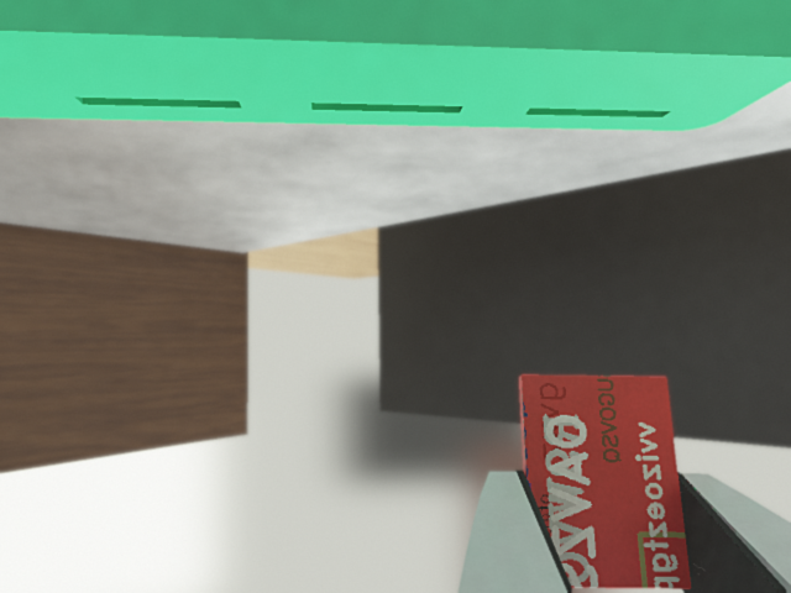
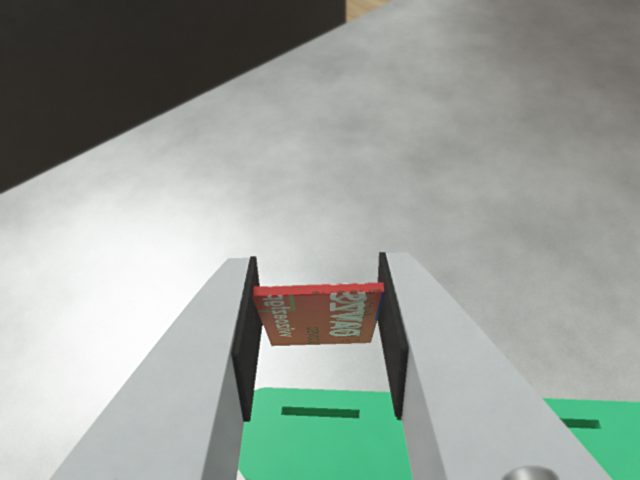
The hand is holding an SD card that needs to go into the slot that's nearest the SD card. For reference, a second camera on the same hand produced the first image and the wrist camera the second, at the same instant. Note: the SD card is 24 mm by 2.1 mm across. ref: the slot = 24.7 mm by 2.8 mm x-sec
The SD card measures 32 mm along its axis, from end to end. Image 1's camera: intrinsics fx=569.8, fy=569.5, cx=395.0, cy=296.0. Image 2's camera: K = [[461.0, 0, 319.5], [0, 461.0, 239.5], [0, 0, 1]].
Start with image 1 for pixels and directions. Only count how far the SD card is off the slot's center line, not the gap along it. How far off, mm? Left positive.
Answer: 2.8 mm

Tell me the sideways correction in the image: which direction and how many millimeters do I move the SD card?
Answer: Right, 2.8 mm

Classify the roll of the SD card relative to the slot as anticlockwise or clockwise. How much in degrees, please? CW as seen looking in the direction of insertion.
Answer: 5° anticlockwise

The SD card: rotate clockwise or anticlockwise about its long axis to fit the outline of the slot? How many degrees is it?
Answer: 5° clockwise

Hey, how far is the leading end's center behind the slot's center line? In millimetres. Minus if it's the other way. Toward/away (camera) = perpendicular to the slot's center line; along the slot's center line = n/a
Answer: 0.6

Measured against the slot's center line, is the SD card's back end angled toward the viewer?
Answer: Yes

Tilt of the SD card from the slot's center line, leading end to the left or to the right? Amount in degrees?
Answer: 2° left
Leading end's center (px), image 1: (592, 376)
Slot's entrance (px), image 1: (597, 112)
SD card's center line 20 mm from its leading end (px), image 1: (602, 503)
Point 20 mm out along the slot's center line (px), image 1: (603, 228)
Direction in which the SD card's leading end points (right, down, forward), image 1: [0.01, -0.96, 0.27]
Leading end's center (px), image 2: (320, 340)
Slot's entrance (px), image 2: (320, 412)
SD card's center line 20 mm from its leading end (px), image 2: (319, 312)
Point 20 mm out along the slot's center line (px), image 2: (316, 387)
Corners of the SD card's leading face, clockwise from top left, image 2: (271, 338), (370, 334), (370, 343), (271, 346)
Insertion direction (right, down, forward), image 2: [0.05, 0.64, 0.77]
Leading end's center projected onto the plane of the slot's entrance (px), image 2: (327, 407)
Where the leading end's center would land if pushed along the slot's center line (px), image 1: (580, 116)
